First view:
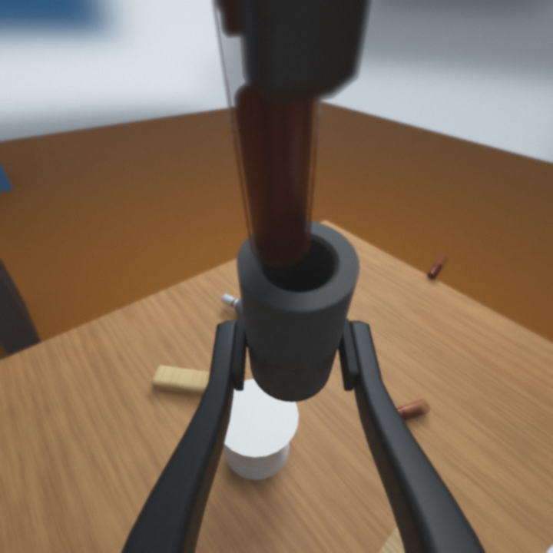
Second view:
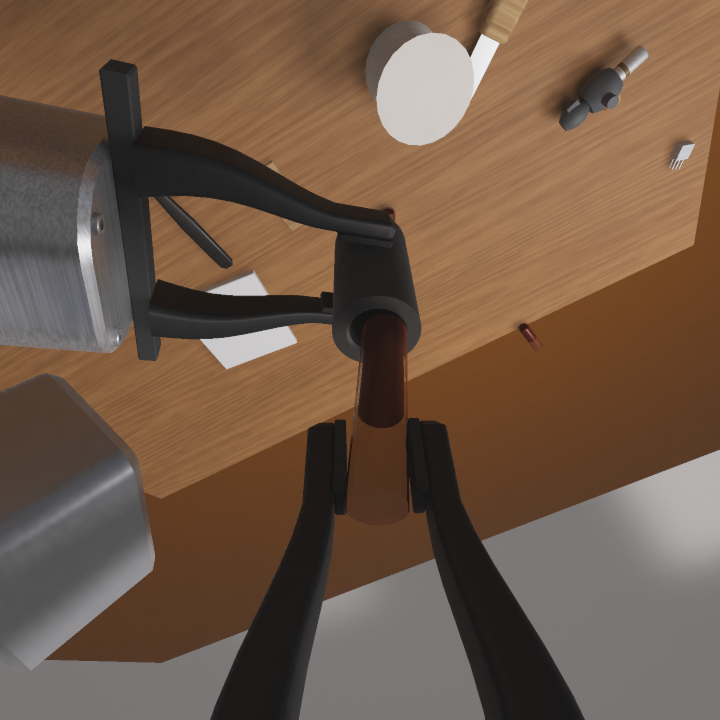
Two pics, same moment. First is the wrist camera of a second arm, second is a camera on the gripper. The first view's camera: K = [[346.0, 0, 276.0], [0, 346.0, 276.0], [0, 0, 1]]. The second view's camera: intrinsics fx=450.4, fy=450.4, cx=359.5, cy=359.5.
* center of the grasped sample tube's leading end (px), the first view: (280, 245)
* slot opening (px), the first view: (297, 260)
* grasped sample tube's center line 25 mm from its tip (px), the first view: (275, 130)
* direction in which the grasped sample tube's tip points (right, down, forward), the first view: [0.03, 0.55, 0.83]
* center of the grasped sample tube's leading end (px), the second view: (384, 330)
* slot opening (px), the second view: (376, 332)
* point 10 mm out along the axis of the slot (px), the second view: (378, 357)
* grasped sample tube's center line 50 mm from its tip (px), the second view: (377, 494)
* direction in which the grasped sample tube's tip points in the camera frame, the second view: [0.07, -0.65, 0.76]
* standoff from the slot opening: 3 mm
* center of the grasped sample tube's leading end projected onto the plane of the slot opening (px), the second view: (384, 323)
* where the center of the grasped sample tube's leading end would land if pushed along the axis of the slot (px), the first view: (279, 256)
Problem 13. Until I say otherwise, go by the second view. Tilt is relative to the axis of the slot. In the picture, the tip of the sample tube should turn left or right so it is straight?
left
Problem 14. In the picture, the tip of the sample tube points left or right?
right
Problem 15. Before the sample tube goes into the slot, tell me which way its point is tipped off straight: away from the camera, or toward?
Away
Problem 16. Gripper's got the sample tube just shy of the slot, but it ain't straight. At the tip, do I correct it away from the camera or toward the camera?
Toward
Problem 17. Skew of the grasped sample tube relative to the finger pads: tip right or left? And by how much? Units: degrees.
right, 5°
